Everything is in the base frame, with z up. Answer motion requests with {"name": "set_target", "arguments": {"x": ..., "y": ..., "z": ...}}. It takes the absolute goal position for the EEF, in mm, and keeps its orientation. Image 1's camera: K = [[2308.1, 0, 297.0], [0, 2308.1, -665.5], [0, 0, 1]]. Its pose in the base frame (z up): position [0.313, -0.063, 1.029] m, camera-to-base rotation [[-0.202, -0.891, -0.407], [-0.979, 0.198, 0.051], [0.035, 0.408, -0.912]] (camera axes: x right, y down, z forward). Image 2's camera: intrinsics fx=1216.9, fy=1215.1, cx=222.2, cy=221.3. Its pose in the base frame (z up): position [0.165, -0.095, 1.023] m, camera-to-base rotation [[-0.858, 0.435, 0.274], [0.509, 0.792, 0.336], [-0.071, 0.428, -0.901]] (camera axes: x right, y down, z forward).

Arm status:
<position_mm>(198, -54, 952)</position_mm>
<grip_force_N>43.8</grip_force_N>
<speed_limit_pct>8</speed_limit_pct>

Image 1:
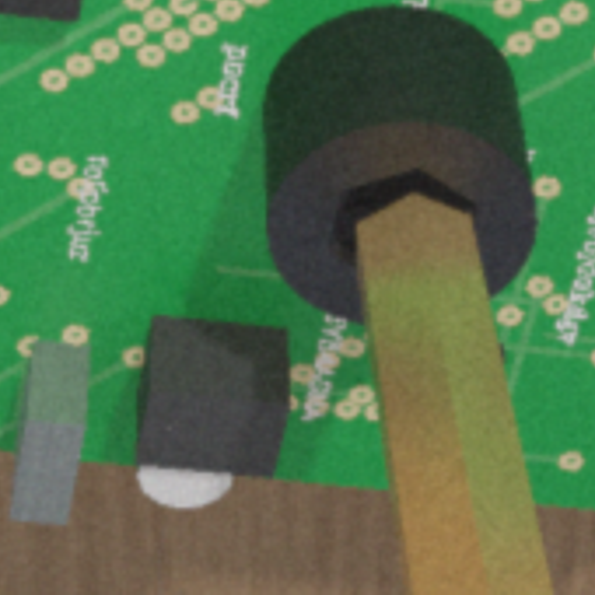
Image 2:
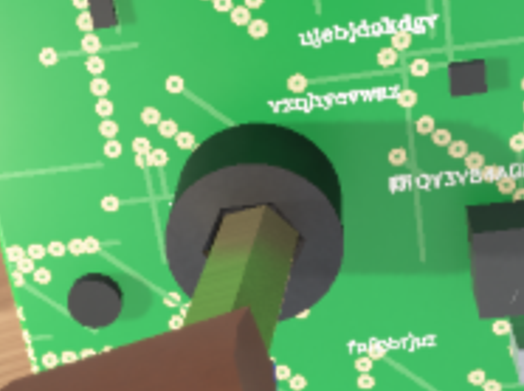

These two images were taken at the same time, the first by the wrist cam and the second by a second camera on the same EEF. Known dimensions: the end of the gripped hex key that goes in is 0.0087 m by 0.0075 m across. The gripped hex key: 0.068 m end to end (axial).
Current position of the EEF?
(198, -54, 952)
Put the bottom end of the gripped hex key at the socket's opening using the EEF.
{"name": "set_target", "arguments": {"x": 199, "y": -54, "z": 952}}
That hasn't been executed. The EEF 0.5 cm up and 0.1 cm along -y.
{"name": "set_target", "arguments": {"x": 198, "y": -55, "z": 957}}
